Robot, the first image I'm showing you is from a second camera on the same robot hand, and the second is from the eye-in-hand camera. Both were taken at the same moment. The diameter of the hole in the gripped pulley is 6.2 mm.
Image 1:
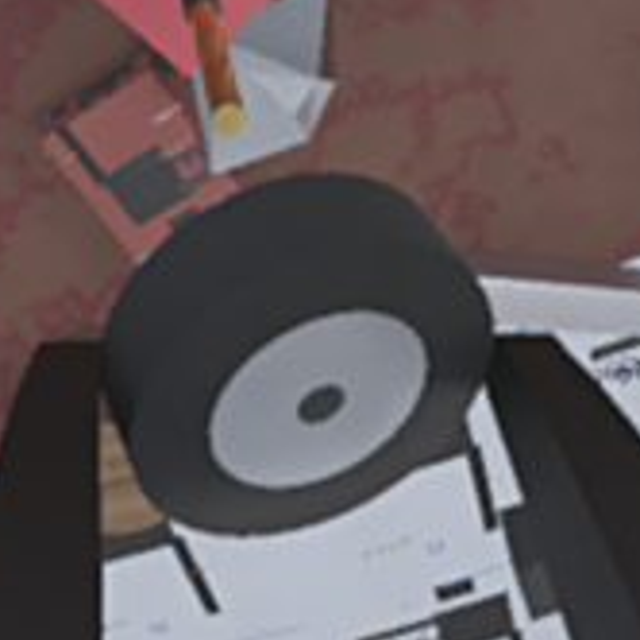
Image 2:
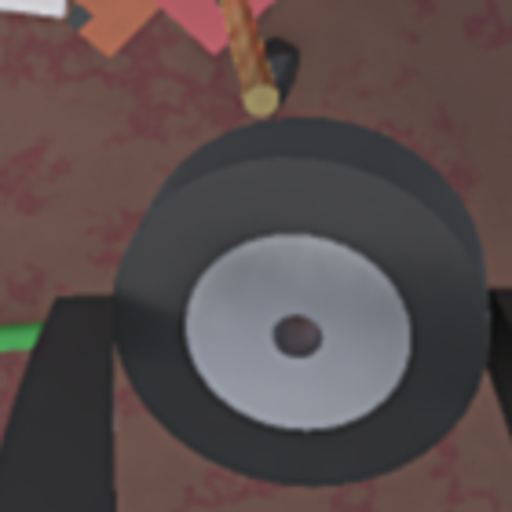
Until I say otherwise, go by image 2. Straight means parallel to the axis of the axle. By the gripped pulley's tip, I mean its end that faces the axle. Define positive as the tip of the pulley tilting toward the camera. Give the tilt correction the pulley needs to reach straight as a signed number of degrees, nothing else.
10.2
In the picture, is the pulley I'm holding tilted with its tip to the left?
No
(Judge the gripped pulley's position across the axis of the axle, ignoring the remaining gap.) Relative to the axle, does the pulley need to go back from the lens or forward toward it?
Back from the lens, 1 mm.
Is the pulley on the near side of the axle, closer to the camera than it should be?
Yes
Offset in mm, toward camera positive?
1 mm
